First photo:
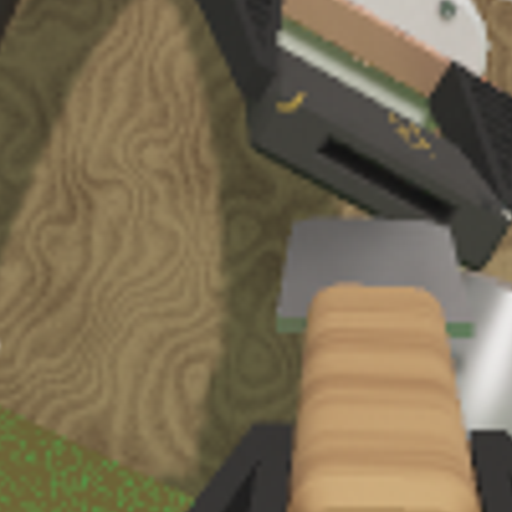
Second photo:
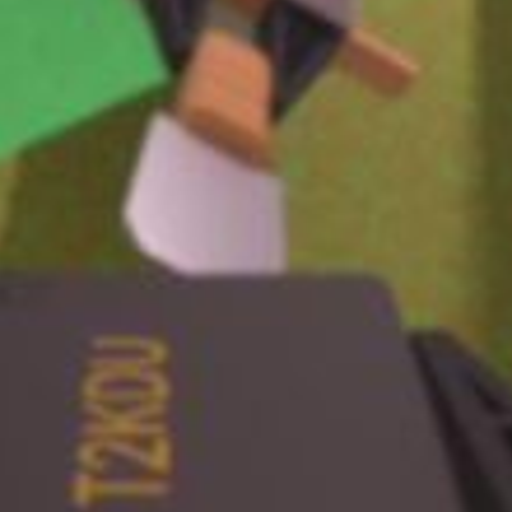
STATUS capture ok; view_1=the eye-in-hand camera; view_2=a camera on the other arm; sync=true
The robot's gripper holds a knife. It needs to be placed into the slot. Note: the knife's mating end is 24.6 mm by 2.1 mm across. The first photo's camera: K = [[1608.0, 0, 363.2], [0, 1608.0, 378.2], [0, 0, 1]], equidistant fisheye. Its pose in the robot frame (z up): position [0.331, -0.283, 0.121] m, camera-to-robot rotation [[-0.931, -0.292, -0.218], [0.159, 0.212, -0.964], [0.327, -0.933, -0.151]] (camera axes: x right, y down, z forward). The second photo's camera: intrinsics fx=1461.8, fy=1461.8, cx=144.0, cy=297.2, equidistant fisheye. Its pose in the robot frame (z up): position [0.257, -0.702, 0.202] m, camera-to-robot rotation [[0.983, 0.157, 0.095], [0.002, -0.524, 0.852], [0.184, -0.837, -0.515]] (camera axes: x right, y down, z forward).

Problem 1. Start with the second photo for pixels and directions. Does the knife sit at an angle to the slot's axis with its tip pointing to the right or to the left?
left

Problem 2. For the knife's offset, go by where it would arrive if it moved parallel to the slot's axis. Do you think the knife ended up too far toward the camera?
No

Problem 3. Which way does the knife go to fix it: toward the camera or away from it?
Toward the camera, 4.6 mm.

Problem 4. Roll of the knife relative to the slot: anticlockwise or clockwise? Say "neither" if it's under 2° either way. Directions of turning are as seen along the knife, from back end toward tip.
anticlockwise

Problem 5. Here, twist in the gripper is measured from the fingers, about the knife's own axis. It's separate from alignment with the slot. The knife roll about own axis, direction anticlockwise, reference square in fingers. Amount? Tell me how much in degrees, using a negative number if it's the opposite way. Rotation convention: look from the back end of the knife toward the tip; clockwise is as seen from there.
0

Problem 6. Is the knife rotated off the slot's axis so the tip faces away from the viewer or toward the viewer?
toward
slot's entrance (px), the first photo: (387, 182)
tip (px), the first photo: (370, 221)
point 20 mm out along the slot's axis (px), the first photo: (400, 208)
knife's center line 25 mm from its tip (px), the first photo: (371, 258)
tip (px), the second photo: (199, 283)
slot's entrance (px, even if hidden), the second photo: (179, 312)
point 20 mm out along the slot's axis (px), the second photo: (176, 249)
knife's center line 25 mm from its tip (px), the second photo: (207, 221)
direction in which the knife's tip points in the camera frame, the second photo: [-0.08, 0.37, -0.92]
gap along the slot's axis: 18.9 mm
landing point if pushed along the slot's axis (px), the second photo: (203, 346)
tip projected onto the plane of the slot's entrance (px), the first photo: (360, 196)
